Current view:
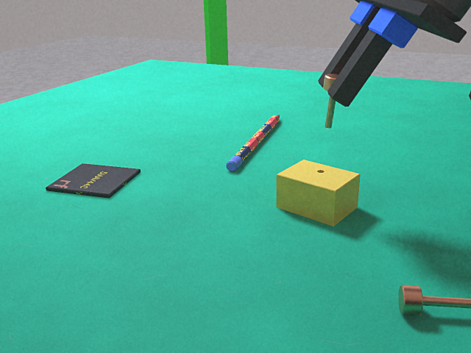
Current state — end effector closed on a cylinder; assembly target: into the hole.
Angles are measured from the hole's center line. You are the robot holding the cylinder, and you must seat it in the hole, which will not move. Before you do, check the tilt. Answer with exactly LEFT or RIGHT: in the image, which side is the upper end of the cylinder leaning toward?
RIGHT
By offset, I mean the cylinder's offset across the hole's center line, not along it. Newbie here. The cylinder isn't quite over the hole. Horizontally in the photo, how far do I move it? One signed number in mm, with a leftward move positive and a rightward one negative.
+3.2 mm
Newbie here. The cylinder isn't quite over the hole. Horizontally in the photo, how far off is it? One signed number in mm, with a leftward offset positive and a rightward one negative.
-3.2 mm
